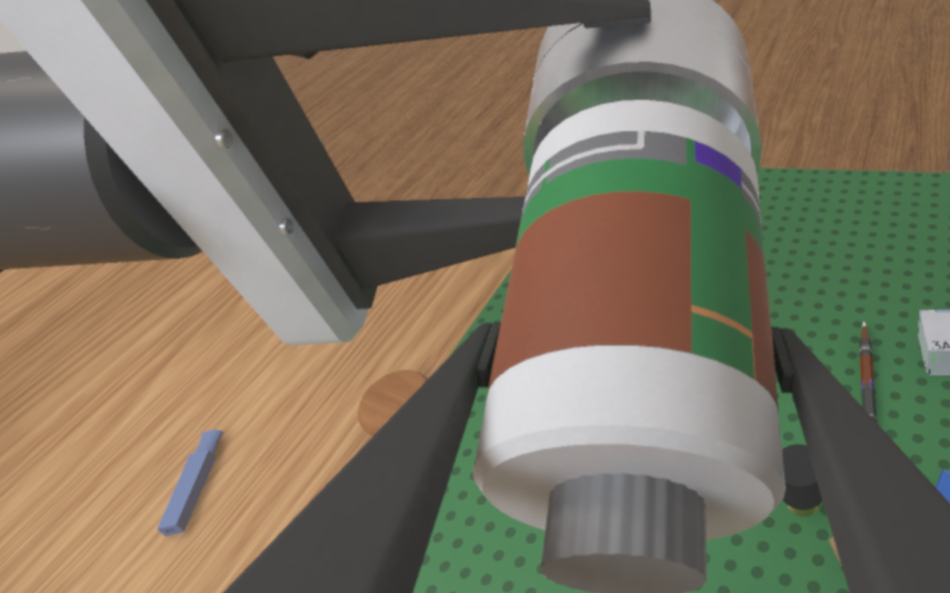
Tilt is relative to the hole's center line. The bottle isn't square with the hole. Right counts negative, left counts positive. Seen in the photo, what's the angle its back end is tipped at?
1.9°
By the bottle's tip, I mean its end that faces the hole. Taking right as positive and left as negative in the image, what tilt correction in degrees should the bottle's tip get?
-1.9°
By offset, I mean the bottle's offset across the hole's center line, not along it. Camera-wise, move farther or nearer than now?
Farther
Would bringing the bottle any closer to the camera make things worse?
Yes
